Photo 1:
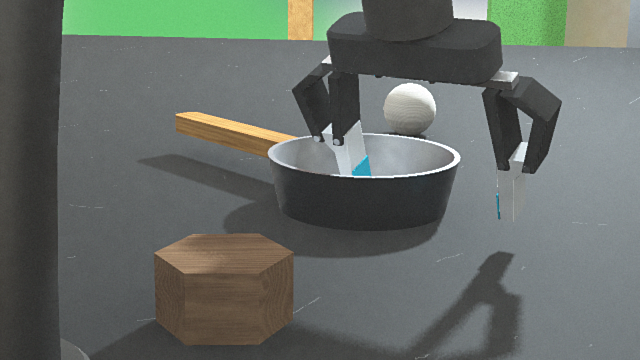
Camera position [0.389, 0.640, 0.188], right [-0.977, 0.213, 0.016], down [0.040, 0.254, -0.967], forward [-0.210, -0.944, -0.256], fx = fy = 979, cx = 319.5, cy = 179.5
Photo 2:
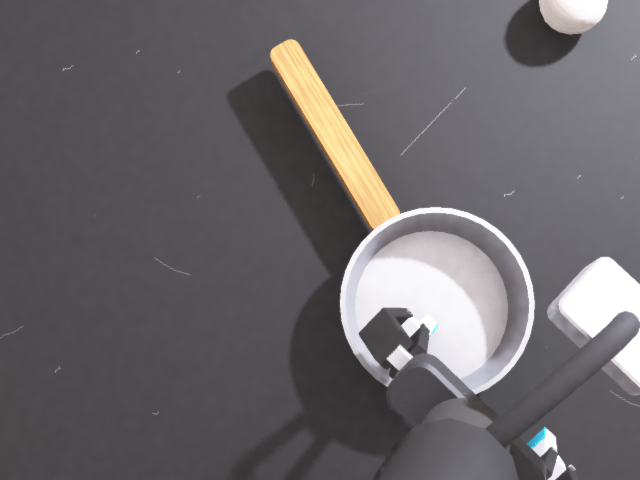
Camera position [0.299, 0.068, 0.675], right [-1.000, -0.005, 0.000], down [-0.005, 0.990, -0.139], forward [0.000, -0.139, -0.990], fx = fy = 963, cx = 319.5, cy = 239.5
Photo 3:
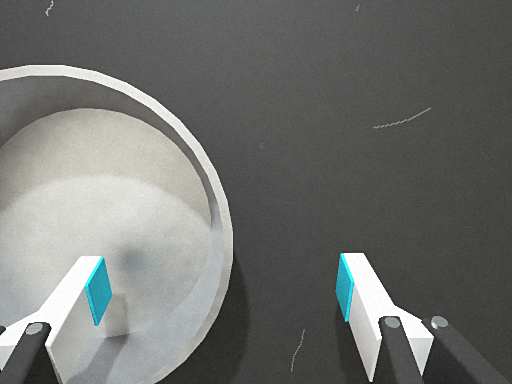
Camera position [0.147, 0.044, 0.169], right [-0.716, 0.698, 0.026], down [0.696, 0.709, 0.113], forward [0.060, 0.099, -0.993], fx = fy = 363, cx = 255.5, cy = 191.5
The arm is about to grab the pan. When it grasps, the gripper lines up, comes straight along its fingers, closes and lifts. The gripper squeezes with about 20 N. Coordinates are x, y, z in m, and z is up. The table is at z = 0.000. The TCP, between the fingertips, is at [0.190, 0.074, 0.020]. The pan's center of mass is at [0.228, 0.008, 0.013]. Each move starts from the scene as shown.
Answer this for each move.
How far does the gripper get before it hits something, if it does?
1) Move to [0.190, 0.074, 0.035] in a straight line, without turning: All the way
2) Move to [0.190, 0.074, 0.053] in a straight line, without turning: All the way
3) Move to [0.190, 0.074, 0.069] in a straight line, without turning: All the way
